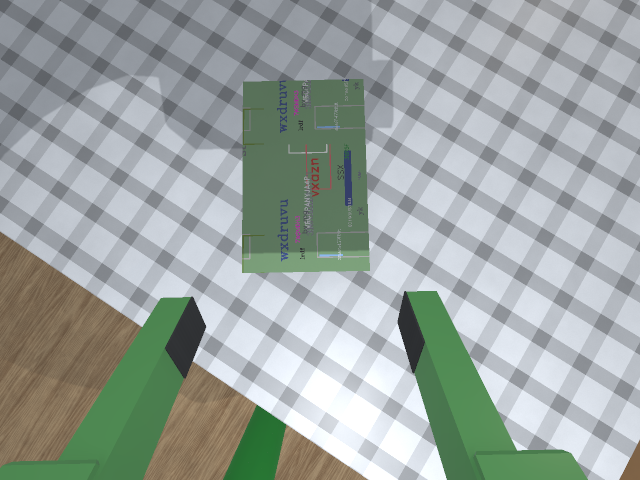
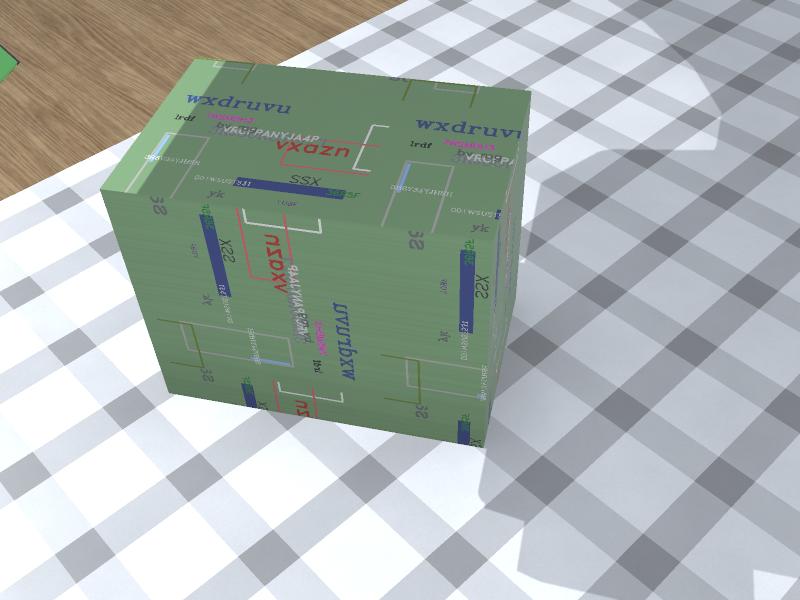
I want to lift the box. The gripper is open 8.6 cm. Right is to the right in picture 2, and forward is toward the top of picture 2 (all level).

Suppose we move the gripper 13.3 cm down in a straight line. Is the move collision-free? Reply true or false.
false
